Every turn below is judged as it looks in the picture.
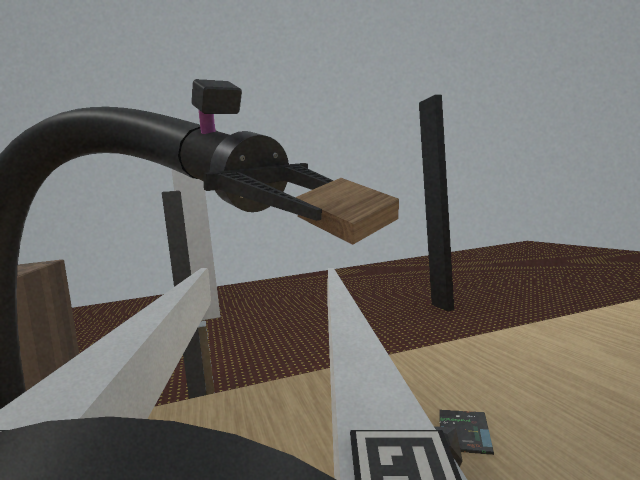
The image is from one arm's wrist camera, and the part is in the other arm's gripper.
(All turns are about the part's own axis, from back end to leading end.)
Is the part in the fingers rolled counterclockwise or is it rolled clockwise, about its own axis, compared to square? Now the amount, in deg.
12.5° counterclockwise
